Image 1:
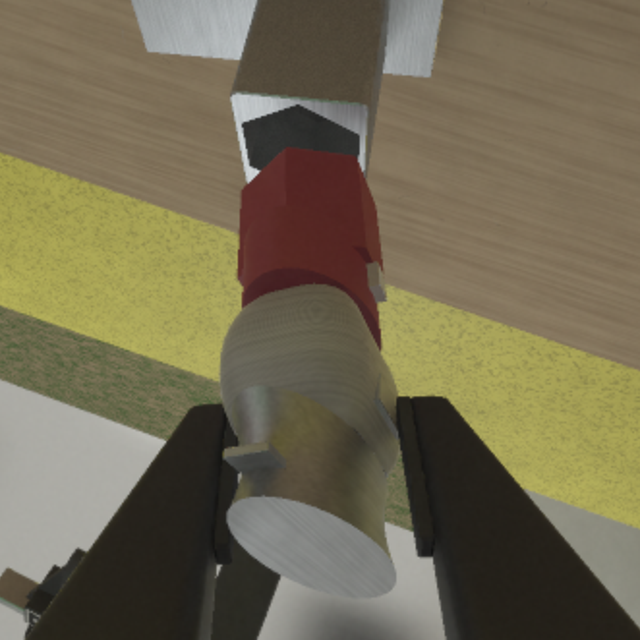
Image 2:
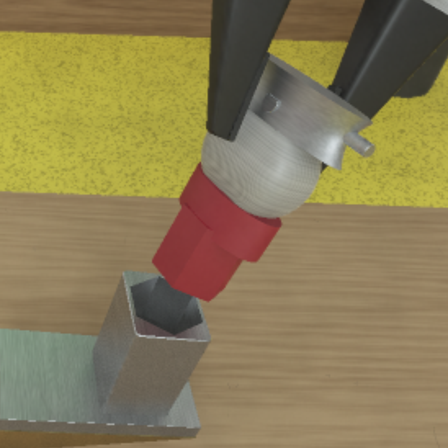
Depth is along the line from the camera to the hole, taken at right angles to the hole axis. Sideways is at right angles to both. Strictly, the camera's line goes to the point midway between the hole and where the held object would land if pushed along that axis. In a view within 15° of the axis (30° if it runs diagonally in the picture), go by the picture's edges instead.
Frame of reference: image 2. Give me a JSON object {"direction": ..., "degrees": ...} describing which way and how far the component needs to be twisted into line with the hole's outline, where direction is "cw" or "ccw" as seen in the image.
{"direction": "cw", "degrees": 17.7}
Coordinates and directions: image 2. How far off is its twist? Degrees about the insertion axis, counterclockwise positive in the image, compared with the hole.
+17.7
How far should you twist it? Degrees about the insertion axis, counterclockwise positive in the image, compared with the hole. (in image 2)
-17.7
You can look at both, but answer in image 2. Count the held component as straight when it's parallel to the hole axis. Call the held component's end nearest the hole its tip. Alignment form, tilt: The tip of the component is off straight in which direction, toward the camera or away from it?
The tip is off straight by 13.4° toward the camera.
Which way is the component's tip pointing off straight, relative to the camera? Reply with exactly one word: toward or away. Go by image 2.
toward
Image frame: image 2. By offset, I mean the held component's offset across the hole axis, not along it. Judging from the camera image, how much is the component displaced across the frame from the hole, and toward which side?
2.6 mm toward the right
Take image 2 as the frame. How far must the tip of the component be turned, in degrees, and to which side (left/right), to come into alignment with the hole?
4.9 degrees, right
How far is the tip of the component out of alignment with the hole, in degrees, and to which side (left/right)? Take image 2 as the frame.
4.9 degrees, left
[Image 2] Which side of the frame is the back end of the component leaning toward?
Right
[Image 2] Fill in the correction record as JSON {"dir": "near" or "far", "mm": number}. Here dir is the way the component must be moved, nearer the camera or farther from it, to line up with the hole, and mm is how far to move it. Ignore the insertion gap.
{"dir": "near", "mm": 4.0}
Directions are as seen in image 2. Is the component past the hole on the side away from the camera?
Yes
